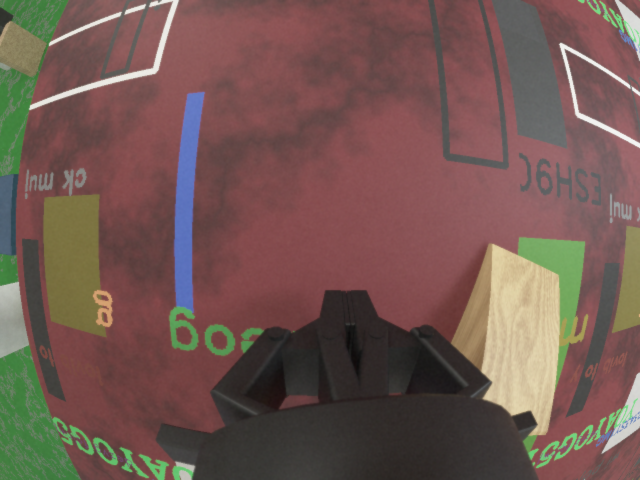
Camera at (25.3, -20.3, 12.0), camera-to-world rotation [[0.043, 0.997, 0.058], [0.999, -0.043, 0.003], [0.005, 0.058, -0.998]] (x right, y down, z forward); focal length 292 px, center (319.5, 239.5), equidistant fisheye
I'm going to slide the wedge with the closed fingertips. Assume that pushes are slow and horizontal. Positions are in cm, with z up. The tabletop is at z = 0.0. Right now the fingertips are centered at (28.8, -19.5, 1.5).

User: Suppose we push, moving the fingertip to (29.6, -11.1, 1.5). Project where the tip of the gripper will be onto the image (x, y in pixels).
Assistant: (525, 309)

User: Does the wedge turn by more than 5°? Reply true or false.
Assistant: true
